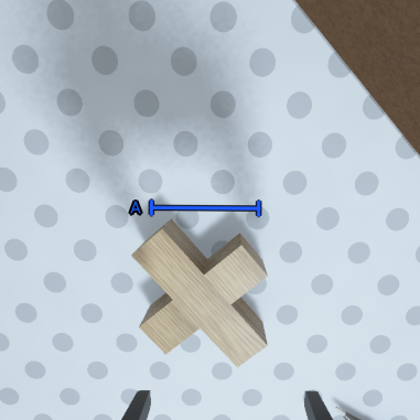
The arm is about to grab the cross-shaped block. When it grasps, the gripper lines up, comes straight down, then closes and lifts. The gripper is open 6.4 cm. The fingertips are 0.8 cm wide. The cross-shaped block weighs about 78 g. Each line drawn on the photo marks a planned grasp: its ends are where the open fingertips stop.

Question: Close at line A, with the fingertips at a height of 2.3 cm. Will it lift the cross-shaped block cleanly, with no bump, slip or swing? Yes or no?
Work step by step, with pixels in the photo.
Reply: Open fingertips: [151, 207] and [258, 208]
Way in: clear.
Between the pads: nothing. They close 0.7 cm to the side of it.
Answer: No
